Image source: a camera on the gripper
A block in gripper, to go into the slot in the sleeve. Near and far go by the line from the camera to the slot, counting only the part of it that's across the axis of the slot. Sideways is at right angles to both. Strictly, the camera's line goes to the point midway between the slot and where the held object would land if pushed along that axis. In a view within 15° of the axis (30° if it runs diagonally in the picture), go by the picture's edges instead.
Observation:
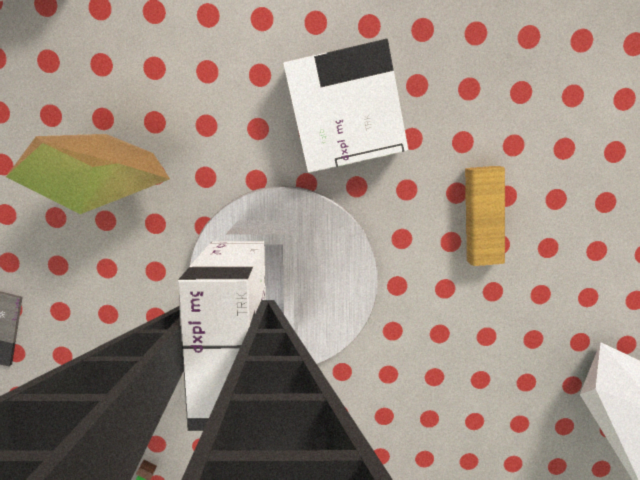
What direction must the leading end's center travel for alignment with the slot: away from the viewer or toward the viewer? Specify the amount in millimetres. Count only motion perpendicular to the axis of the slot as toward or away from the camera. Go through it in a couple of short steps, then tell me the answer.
Leading end at (240, 300), slot at (260, 297)
Gap along the axis ≈ 23.0 mm
Pushed straight in, it lands at (250, 279)
Its miss has a component of 13.0 px toward the viewer
Scale that way ≈ 2.73 px/mm
Offset = 13.0 / 2.73 = 4.8 mm
=> away, 4.8 mm
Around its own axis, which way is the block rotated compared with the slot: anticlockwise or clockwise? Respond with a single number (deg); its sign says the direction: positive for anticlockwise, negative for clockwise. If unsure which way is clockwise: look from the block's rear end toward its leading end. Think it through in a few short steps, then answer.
Across its leading end, its midline runs from (214, 301) to (265, 300)
Matched to the slot, that would run from (214, 301) to (265, 300)
So it's rolled about 0°
=> 0
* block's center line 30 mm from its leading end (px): (223, 341)
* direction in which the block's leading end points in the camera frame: [-0.02, -0.21, 0.98]
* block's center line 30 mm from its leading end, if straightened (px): (221, 340)
